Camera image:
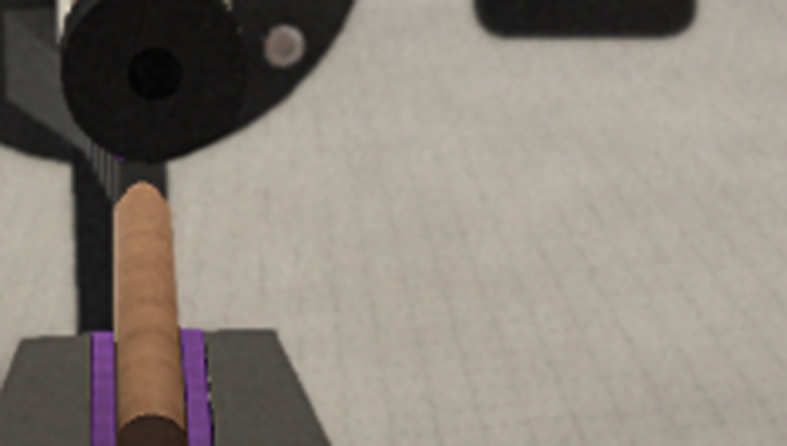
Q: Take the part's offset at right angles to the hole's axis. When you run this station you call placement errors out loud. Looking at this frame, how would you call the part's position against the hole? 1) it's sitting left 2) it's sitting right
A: 1
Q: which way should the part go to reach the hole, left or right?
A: right
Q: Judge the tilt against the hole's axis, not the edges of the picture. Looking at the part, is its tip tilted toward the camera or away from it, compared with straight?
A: toward
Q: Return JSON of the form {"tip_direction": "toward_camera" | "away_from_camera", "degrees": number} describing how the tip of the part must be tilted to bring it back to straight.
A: {"tip_direction": "away_from_camera", "degrees": 7.6}
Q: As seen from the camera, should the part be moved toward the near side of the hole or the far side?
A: near
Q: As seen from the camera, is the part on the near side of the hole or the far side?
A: far
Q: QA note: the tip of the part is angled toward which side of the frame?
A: Right
